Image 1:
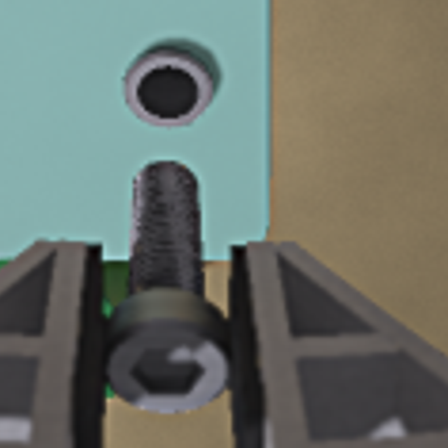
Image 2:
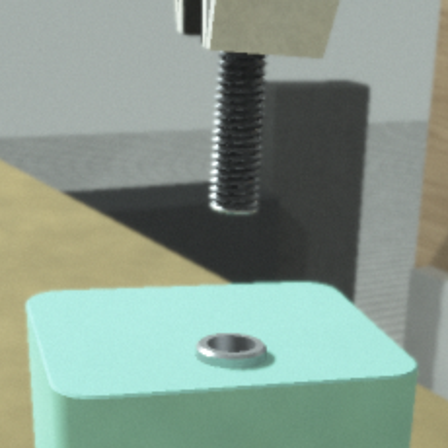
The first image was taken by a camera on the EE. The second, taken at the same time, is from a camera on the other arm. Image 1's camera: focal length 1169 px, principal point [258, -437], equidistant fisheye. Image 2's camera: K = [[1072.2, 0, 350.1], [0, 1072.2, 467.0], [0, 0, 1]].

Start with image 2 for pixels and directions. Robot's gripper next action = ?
It's lined up and straight, so slide it straight in.
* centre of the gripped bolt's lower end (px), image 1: [165, 186]
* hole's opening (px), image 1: [168, 92]
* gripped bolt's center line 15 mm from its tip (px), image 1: [166, 283]
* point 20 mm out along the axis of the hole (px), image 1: [166, 201]
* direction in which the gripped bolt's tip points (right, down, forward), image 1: [-0.07, -0.03, 1.00]
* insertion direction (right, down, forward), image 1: [-0.06, -0.06, 1.00]
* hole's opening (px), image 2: [231, 343]
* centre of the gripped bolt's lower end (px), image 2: [234, 208]
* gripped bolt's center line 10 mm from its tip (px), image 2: [239, 123]
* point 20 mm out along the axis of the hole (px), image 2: [235, 187]
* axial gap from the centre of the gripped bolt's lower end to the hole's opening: 17.5 mm
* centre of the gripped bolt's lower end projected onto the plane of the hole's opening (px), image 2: [231, 343]
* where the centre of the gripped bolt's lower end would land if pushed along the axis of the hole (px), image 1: [167, 93]
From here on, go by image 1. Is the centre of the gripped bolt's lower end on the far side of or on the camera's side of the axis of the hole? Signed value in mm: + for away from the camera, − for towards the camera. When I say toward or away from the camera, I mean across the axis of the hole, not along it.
0.1
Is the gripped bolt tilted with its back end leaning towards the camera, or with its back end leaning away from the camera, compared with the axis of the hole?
towards
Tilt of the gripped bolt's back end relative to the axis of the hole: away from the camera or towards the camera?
towards
